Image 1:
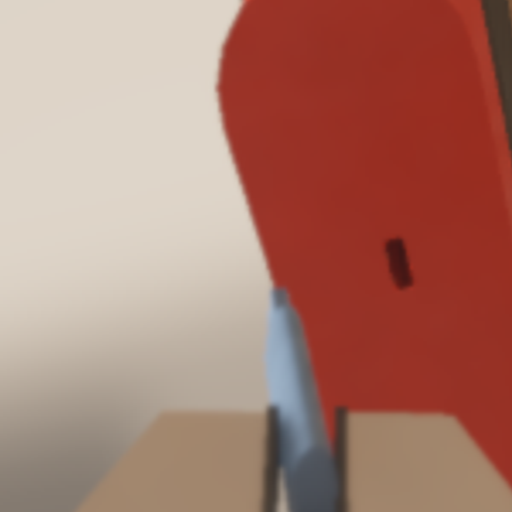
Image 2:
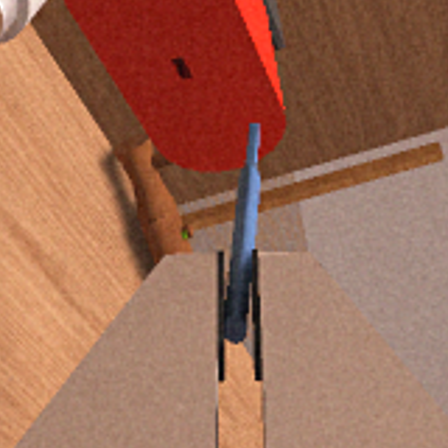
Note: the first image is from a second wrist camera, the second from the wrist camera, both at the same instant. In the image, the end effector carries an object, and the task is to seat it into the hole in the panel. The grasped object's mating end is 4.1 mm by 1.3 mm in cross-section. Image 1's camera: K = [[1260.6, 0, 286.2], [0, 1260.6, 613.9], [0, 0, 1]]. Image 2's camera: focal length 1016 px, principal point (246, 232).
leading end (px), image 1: (277, 314)
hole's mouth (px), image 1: (399, 264)
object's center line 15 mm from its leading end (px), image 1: (294, 403)
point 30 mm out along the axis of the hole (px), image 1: (373, 463)
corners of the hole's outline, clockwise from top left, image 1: (383, 241), (401, 237), (414, 287), (396, 291)
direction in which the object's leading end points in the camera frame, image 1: [-0.08, -0.57, 0.82]
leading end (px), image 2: (254, 132)
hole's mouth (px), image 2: (182, 69)
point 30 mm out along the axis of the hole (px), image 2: (202, 256)
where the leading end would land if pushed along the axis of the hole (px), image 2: (243, 67)
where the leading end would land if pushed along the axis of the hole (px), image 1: (295, 251)

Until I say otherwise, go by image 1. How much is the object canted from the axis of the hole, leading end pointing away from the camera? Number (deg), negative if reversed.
6

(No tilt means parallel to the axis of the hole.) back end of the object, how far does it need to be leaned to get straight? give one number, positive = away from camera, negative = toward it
+6°

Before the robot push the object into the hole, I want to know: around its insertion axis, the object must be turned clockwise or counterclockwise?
Counterclockwise

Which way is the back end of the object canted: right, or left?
It's canted right.

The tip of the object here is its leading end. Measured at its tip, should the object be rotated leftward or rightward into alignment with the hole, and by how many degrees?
Rightward, 11°

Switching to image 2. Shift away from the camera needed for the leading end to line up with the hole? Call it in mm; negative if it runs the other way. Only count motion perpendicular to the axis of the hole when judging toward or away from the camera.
-1
